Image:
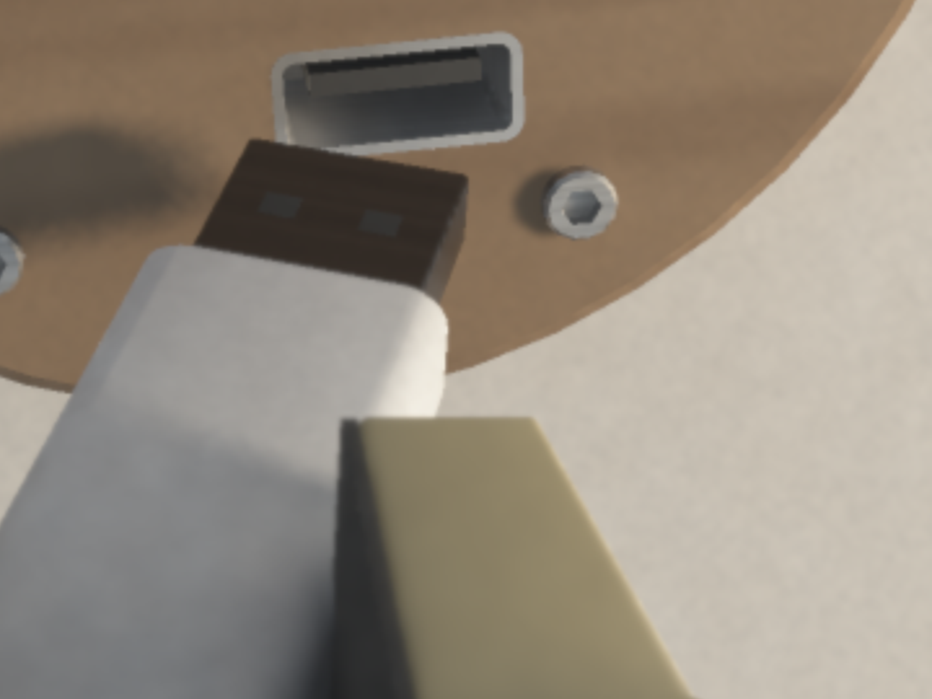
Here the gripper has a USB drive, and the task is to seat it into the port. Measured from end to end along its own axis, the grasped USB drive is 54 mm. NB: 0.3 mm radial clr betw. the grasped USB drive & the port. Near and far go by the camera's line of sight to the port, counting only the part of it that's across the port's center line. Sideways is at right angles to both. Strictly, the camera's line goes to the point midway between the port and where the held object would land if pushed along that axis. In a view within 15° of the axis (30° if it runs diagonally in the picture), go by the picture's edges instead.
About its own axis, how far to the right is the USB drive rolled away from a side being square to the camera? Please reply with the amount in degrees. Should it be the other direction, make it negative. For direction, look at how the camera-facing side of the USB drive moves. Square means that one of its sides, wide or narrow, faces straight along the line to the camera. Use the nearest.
-18
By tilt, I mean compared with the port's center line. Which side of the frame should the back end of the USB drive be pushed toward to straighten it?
Right
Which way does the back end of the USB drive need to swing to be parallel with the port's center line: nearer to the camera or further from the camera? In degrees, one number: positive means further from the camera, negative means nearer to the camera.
-6
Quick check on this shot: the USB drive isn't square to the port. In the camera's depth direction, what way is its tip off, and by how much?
Toward the camera, 6°
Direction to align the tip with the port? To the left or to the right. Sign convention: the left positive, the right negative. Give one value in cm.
-0.4
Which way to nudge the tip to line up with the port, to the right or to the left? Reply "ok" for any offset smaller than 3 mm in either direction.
right
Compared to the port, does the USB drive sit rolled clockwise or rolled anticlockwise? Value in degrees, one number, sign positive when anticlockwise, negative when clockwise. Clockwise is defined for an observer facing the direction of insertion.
-6
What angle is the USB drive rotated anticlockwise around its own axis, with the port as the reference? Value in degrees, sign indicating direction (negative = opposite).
-6
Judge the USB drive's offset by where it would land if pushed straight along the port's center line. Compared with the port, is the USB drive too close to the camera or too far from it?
Too far
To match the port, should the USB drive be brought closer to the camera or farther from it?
Closer
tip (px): (356, 187)
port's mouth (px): (398, 97)
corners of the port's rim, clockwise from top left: (281, 64), (510, 42), (512, 129), (288, 151)
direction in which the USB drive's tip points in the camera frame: [0.34, -0.57, 0.75]
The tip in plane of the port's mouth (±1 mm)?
no
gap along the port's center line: 0.7 cm
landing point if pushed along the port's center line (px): (342, 142)
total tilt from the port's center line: 25 degrees
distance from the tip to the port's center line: 0.4 cm
